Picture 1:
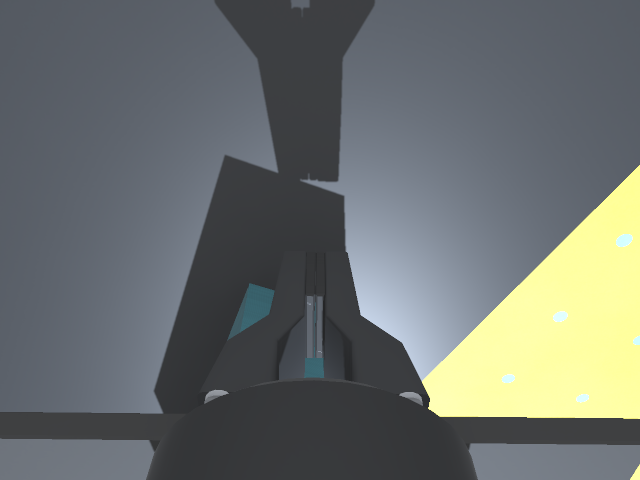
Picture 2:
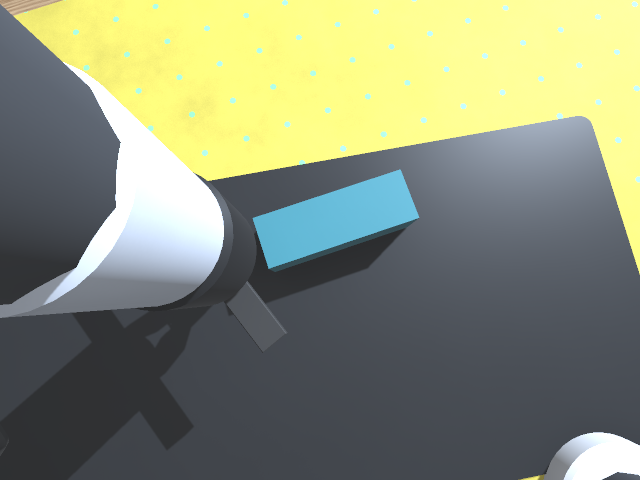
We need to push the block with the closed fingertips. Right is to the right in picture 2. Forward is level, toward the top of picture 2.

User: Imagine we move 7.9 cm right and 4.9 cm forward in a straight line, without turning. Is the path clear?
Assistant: No.
